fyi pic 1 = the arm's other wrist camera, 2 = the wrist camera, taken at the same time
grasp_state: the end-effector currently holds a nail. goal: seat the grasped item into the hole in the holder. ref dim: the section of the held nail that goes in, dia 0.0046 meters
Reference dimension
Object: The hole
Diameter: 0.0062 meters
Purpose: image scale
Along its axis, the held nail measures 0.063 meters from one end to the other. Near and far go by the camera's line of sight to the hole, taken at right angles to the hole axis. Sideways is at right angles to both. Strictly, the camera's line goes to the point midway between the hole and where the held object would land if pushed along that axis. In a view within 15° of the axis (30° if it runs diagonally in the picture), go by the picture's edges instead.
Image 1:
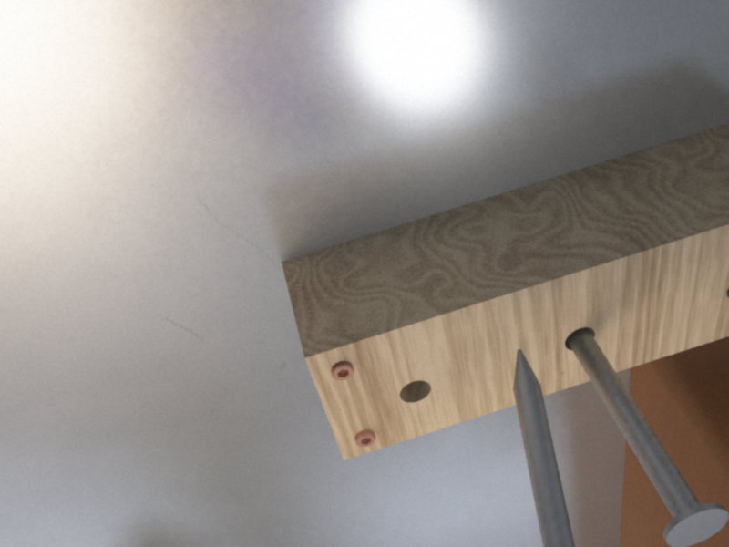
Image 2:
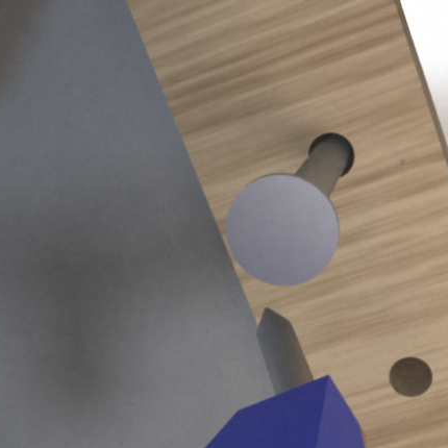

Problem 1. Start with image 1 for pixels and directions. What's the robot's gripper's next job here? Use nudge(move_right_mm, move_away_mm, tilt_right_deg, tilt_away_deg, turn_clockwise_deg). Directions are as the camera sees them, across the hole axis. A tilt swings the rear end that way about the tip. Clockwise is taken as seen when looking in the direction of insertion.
nudge(-20.0, 10.4, 14, -14, 0)

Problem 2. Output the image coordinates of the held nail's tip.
[519, 350]

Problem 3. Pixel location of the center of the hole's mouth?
[415, 391]

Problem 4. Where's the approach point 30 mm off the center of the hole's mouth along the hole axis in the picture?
[467, 531]

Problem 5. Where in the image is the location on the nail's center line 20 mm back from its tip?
[542, 464]

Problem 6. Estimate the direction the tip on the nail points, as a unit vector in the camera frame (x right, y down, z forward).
[-0.08, -0.85, 0.53]

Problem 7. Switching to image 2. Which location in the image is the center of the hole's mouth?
[410, 377]

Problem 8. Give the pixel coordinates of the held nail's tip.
[266, 309]

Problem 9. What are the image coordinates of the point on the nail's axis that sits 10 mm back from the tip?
[279, 343]

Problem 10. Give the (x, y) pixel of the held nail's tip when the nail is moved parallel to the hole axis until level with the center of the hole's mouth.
[277, 289]

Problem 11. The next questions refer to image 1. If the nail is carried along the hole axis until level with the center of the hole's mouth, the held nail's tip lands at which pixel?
[500, 315]

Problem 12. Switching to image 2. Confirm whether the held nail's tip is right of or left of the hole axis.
Left

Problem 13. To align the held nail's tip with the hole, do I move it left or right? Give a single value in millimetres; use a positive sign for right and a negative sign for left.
21
